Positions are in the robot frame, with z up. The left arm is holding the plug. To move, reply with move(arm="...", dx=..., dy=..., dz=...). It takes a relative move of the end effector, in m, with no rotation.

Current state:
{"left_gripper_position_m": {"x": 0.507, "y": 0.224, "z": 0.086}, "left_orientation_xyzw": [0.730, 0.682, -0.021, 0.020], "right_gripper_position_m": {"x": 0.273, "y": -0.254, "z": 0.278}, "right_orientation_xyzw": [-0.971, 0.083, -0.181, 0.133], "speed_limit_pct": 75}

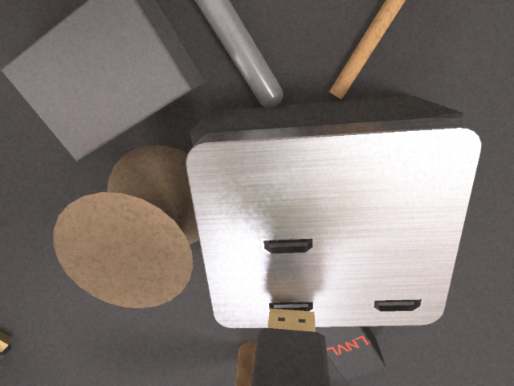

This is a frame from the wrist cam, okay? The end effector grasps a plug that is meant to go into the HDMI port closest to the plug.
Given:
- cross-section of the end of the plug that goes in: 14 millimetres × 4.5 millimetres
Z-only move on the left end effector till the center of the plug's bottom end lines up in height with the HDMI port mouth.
move(arm="left", dx=0.000, dy=0.000, dz=-0.003)

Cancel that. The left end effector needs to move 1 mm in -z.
move(arm="left", dx=0.000, dy=0.000, dz=-0.001)
